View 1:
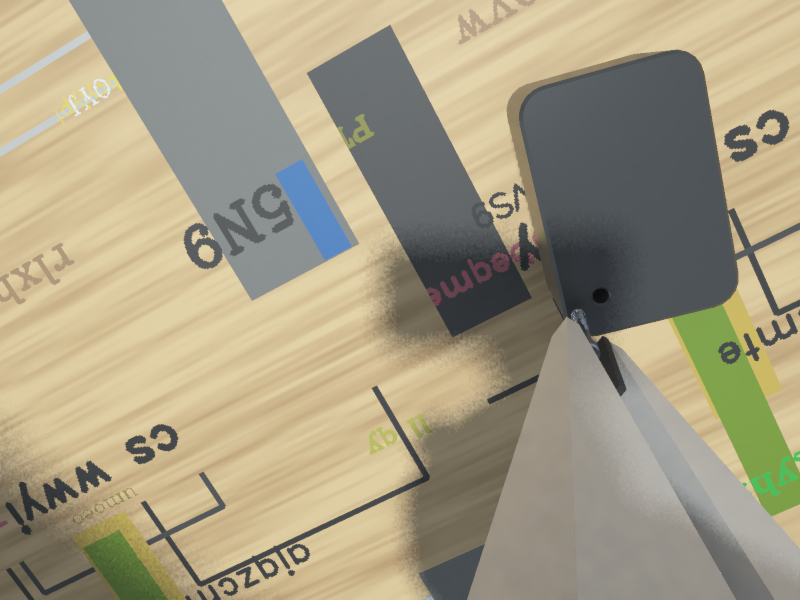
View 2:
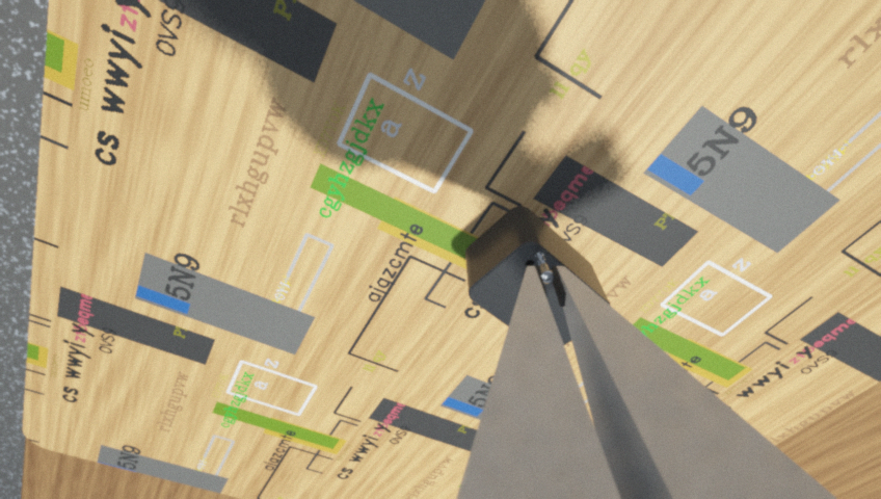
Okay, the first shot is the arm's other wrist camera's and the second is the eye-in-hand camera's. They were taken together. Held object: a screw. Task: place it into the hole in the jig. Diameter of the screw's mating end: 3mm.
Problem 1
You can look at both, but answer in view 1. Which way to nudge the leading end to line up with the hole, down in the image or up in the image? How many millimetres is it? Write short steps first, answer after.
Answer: Leading end at (577, 314), hole at (601, 296)
Gap along the axis ≈ 2.5 mm
Pushed straight in, it lands at (575, 311)
Its miss has a component of 15.4 px down in the image
Scale that way ≈ 4.5 px/mm
Offset = 15.4 / 4.5 = 3.4 mm
Final answer: Up, 3.4 mm

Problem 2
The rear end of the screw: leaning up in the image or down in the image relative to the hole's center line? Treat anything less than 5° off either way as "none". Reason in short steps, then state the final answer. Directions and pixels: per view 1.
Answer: Leading end at (577, 314)
10 mm back along its center line: (583, 336)
If it were straight, that would be at (586, 329)
The difference has a component of 7.7 px down in the image
At about 4.76 px/mm, that's 7.7 / 4.76 = 1.6 mm
Its rear end leans asin(1.6 / 10) = 9° that way, so its leading end points up in the image
Final answer: Down

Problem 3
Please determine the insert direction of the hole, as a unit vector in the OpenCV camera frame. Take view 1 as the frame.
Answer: [0.04, -0.27, 0.96]

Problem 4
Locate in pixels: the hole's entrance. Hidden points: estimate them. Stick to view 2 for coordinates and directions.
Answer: (530, 263)

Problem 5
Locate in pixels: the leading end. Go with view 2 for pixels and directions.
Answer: (539, 255)

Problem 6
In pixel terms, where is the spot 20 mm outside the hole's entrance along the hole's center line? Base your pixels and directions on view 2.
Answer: (539, 297)

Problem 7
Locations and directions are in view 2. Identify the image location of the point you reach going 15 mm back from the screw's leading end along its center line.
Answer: (546, 274)

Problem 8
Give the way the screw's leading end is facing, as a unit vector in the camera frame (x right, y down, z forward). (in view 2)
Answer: [0.05, -0.42, 0.91]

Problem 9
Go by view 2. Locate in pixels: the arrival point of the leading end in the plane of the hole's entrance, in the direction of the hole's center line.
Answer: (538, 251)

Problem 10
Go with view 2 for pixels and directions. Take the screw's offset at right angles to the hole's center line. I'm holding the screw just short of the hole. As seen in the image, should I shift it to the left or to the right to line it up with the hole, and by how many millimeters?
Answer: To the left, 4.3 mm

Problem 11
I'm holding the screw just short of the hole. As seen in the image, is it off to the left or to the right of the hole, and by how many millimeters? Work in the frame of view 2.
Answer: To the right, 4.3 mm
